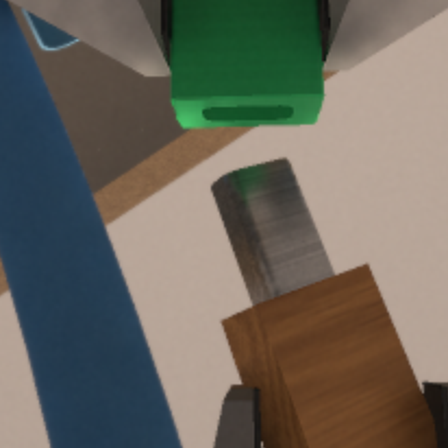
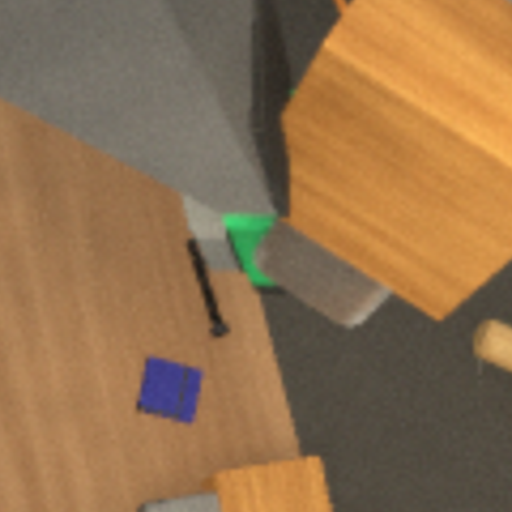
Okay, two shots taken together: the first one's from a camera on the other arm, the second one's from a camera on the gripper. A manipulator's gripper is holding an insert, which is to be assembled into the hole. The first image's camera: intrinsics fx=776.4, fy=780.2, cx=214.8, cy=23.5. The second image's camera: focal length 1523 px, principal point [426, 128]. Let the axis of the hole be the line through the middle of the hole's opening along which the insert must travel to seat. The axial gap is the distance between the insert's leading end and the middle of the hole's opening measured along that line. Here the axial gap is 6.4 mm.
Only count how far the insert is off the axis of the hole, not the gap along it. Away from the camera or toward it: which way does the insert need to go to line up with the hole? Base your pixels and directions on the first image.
toward
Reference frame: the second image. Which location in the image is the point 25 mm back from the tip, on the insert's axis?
[378, 195]
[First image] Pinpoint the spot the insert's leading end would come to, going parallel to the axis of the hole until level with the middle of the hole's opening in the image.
[248, 137]
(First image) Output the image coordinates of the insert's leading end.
[249, 171]
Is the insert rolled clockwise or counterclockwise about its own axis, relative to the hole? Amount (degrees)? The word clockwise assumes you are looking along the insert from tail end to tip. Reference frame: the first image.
30° clockwise
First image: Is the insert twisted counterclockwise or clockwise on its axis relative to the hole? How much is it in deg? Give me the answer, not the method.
30° clockwise
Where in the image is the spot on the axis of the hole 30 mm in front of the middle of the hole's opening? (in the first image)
[253, 304]
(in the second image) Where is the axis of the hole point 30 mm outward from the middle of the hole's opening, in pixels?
[299, 47]
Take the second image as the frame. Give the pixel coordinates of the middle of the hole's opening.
[323, 154]
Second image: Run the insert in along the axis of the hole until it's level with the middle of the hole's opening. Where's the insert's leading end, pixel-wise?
[322, 286]
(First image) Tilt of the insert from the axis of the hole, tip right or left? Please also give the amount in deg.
19° left
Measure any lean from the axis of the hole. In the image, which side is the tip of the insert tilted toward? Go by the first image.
Left
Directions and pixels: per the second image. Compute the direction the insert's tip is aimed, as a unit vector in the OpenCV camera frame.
[-0.31, 0.38, 0.87]
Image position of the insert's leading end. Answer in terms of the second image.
[317, 269]
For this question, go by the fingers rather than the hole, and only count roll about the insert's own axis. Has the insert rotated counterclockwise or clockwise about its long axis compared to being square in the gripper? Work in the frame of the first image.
clockwise
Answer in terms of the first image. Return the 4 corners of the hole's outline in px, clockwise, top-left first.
[201, 107], [294, 104], [292, 119], [204, 121]
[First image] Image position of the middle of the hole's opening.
[247, 113]
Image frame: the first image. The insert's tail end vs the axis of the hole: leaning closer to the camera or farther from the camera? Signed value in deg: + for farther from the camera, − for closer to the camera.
0
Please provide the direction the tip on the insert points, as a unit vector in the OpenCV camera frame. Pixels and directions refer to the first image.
[-0.34, -0.87, 0.36]
